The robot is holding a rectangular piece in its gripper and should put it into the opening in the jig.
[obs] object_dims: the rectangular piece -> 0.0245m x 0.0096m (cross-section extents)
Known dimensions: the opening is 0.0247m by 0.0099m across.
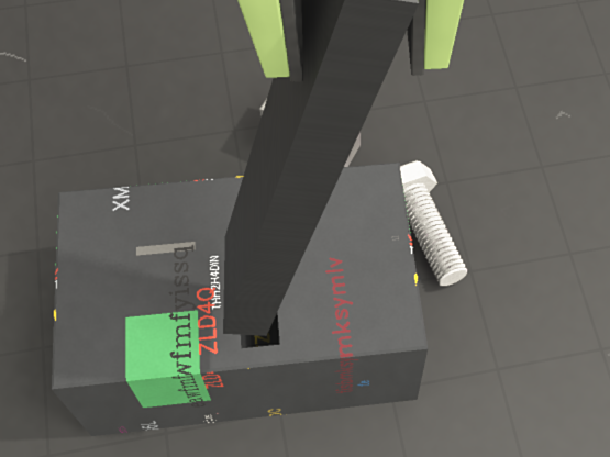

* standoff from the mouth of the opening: 28.9 mm
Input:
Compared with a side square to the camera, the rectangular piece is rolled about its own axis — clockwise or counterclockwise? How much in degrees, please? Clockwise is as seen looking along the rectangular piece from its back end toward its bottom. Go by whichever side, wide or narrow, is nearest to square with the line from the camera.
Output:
18 degrees counterclockwise
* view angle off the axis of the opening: 23 degrees
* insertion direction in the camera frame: [-0.05, 0.47, 0.88]
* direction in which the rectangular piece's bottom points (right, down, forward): [-0.29, 0.49, 0.82]
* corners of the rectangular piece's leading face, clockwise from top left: (229, 243), (259, 246), (260, 332), (227, 331)
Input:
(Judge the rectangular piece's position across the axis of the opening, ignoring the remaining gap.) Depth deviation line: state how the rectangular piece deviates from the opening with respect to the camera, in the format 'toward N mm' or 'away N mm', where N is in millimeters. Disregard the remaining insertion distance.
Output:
toward 8.3 mm
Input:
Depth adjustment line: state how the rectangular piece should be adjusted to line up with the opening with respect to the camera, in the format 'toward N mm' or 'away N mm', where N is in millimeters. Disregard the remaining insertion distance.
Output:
away 8.3 mm
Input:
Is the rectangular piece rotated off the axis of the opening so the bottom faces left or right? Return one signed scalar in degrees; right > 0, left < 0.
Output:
-14
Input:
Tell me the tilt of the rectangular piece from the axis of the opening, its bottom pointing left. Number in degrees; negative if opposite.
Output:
14
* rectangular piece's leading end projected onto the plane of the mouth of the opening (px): (254, 332)
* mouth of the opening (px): (257, 301)
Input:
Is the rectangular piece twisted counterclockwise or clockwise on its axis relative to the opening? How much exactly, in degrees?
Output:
4 degrees clockwise
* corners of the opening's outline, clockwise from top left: (235, 260), (273, 257), (280, 344), (241, 348)
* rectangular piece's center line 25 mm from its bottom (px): (263, 236)
